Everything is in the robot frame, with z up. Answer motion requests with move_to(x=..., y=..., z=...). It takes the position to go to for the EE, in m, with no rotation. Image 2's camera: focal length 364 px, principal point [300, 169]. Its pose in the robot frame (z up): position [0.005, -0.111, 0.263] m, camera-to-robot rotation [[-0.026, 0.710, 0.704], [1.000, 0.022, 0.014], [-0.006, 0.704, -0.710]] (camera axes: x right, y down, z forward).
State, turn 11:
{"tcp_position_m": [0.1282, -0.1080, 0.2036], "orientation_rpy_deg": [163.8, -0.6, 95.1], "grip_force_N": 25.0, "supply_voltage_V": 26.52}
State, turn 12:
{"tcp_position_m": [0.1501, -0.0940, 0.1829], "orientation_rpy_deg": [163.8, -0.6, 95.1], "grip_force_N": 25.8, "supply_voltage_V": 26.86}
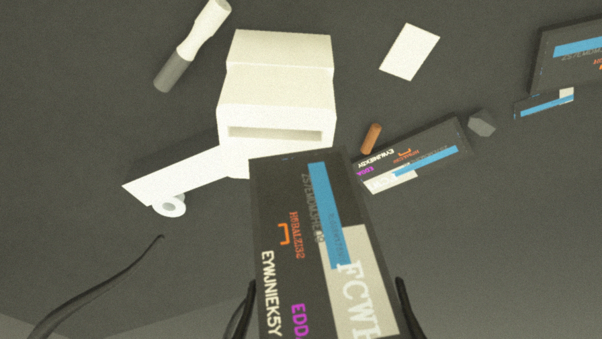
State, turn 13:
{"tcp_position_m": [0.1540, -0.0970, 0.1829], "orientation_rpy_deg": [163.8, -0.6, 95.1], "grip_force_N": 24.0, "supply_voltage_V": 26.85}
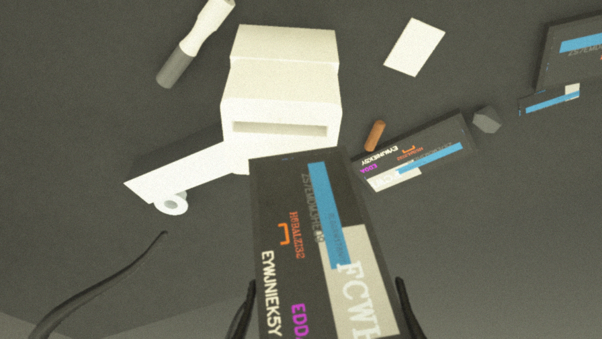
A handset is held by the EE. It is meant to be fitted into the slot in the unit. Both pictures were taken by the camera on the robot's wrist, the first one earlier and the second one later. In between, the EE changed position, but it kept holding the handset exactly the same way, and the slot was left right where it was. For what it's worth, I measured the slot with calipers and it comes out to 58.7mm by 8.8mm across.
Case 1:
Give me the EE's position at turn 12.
[0.1501, -0.0940, 0.1829]
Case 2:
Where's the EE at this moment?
[0.1540, -0.0970, 0.1829]
